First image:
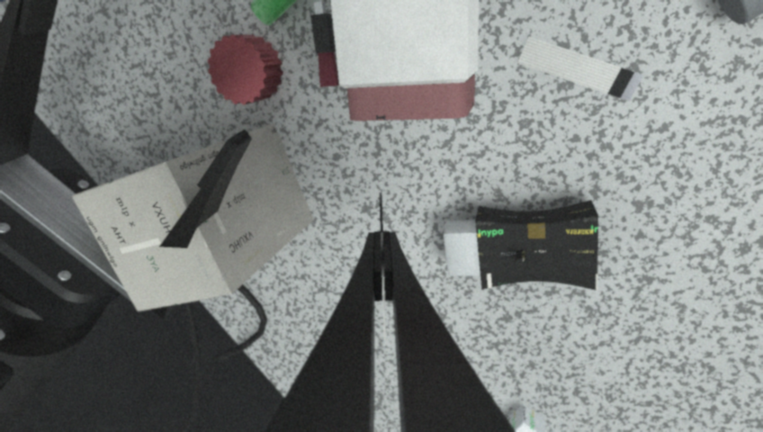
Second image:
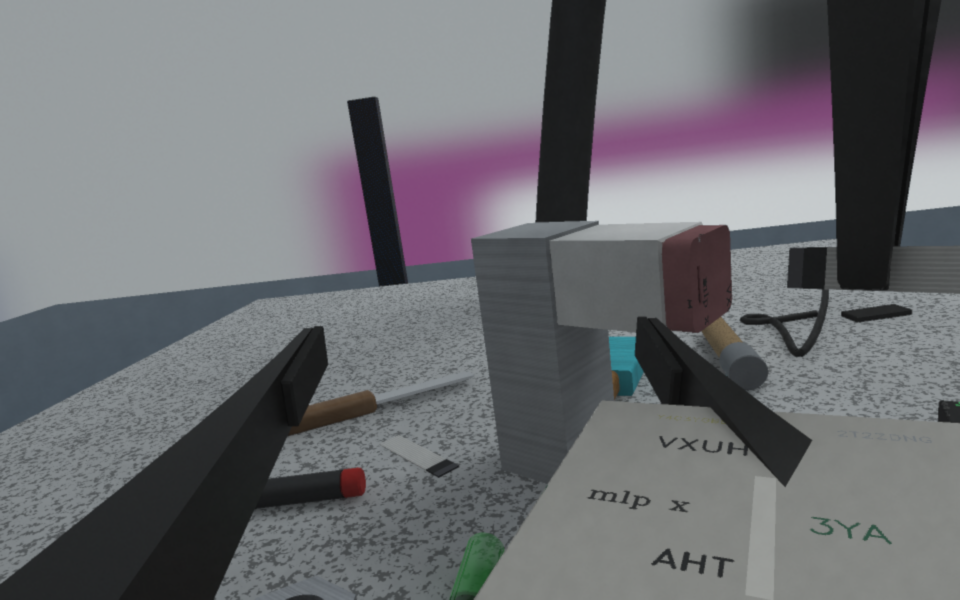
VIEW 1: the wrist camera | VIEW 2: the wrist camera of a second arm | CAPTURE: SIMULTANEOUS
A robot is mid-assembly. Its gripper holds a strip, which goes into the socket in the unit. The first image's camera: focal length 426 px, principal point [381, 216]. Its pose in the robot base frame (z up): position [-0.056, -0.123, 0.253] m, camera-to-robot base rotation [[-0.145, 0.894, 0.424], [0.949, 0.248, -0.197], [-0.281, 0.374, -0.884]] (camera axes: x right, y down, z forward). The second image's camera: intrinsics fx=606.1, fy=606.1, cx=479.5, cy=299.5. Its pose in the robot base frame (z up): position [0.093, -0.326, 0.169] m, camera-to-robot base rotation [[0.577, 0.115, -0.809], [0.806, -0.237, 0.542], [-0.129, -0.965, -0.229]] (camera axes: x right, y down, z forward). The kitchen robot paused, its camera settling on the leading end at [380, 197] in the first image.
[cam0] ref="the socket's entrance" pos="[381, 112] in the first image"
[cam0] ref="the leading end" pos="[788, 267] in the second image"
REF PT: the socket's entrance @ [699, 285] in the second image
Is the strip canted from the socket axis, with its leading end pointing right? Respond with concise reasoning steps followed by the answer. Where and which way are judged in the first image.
Leading end at [380, 197]
50 mm back along its center line: [384, 323]
If it were straight, that would be at [390, 322]
The difference has a component of 5.9 px left
At about 2.64 px/mm, that's 5.9 / 2.64 = 2.2 mm
Its rear end leans asin(2.2 / 50) = 3° that way, so its leading end points right
=> Yes
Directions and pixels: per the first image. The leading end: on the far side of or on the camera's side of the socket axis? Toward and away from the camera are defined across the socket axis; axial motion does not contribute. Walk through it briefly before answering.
The first image: leading end at [380, 197], socket at [381, 112]
The second image: leading end at [788, 267], socket at [699, 285]
Let g be the gap along the axis, d the offset away from the first image's camera, and s the offset to the right in the first image
s ≈ -2.3 mm
In the first image it looks 27.9 mm out along the axis: 0.99 g - 0.14 d = 27.9
In the second image it looks -6.4 mm across the axis (down is positive): 1.0 d + 0.04 s = -6.4
Solving: g = 27.3 mm, d = -6.3 mm
=> Camera's side
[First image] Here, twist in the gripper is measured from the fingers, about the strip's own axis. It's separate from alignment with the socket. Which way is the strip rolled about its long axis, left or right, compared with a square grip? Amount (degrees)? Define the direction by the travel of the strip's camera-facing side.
0°
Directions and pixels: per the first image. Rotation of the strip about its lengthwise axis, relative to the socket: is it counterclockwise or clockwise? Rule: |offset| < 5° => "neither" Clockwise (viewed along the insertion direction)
Clockwise
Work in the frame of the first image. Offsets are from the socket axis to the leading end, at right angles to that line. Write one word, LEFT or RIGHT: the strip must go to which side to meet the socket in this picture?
RIGHT
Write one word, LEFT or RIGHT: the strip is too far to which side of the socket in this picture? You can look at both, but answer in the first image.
LEFT
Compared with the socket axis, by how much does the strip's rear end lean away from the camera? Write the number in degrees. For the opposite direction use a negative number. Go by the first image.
0
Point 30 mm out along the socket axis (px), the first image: [387, 198]
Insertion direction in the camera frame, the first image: [-0.07, -0.93, -0.37]
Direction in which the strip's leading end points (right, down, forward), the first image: [-0.03, -0.93, -0.36]
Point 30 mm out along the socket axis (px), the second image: [799, 289]
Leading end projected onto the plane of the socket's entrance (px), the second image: [698, 265]
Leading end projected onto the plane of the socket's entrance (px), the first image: [374, 115]
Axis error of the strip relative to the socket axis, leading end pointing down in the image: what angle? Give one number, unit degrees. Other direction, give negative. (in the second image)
1
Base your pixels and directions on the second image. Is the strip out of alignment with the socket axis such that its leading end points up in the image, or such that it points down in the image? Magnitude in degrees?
1° down
